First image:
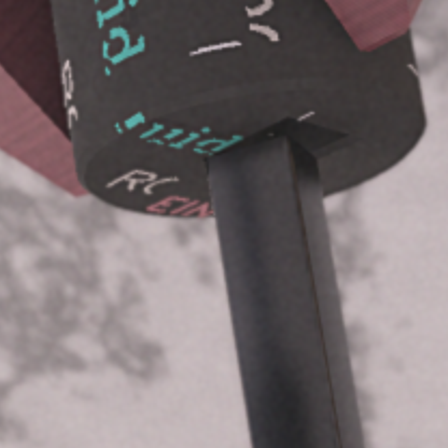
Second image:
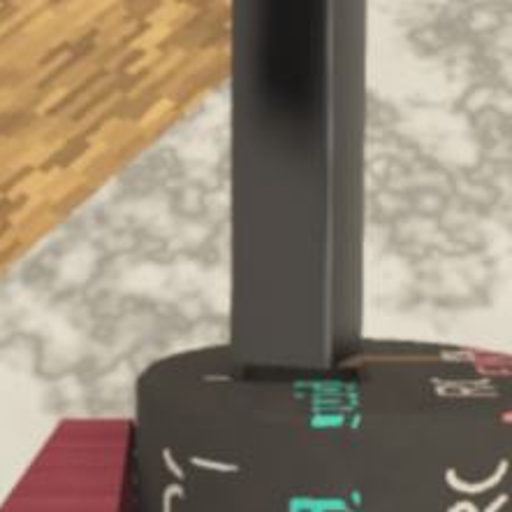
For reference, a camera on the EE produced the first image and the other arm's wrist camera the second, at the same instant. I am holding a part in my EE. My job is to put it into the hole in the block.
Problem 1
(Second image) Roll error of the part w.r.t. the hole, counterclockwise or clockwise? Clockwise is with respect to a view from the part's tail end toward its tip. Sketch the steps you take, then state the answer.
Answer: Across its tip, its midline runs from (249, 352) to (347, 360)
Matched to the hole, that would run from (244, 356) to (350, 356)
So it's rolled about 21° clockwise
Answer: clockwise
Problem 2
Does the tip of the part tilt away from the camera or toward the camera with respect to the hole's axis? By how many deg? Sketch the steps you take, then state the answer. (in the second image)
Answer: If it were straight, the part would be seen about 80° from end-on
It's seen about 80° from end-on
Its tail end leans 80 - 80 = 0°
Answer: 0°
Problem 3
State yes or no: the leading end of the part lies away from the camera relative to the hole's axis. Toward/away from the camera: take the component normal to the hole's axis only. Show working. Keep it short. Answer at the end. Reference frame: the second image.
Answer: The second image: tip at (297, 356), hole at (300, 369)
The first image: tip at (262, 159), hole at (283, 149)
Let g be the gap along the axis, d the offset away from the second image's camera, and s the offset to the right in the second image
s ≈ -0.2 mm
In the second image it looks 1.2 mm out along the axis: 0.98 g + 0.18 d = 1.2
In the first image it looks -2.5 mm across the axis (right is positive): 0.64 d - 0.77 s = -2.5
Solving: g = 2.0 mm, d = -4.1 mm
Answer: no
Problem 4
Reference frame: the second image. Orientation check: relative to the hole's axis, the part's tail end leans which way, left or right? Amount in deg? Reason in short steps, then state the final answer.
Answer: Tip at (297, 356)
30 mm back along its center line: (300, 33)
If it were straight, that would be at (300, 33)
The difference has a component of 0.0 px left
At about 10.83 px/mm, that's 0.0 / 10.83 = 0.0 mm
Its tail end leans asin(0.0 / 30) = 0° that way
Answer: 0°
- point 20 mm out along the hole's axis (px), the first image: (311, 318)
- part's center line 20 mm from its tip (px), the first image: (291, 334)
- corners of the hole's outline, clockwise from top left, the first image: (211, 158), (287, 121), (354, 140), (279, 173)
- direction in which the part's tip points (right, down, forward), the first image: [-0.16, -0.98, 0.09]
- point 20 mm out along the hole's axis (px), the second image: (301, 164)
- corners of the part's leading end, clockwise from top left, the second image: (226, 361), (270, 344), (364, 351), (328, 369)
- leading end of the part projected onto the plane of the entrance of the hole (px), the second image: (297, 377)
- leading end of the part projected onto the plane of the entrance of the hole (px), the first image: (259, 142)
